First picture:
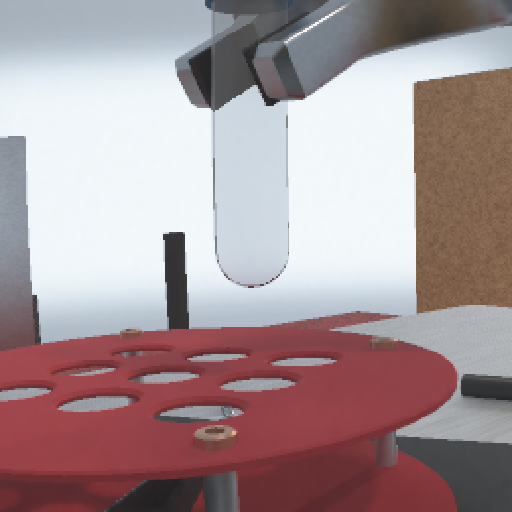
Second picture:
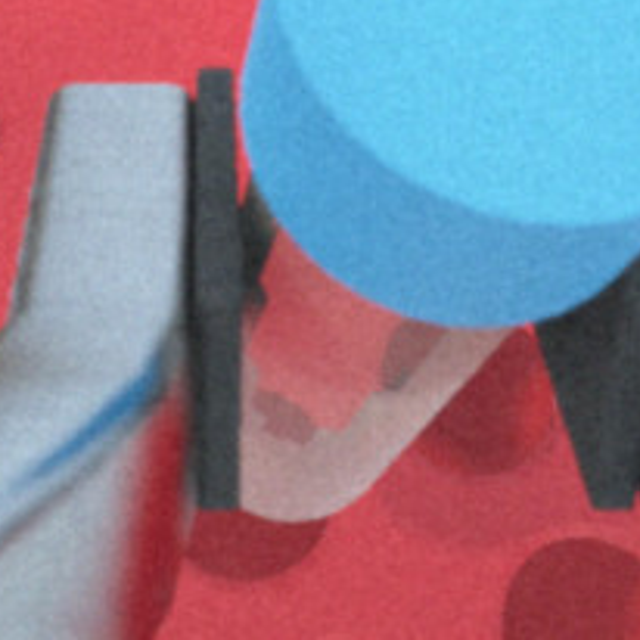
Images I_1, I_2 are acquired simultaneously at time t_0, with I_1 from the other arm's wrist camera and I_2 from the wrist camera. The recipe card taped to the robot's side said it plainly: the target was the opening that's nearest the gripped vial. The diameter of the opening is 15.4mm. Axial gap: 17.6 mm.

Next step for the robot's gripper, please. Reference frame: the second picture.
It's lined up and straight, so push it straight in.
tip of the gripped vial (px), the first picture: (253, 286)
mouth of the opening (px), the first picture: (257, 379)
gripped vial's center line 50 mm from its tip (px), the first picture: (249, 19)
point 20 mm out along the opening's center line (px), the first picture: (252, 273)
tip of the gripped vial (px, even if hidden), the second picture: (277, 431)
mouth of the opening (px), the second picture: (244, 476)
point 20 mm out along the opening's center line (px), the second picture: (275, 416)
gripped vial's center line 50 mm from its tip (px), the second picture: (432, 148)
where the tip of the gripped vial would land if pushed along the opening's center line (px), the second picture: (250, 483)
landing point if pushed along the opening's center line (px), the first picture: (257, 379)
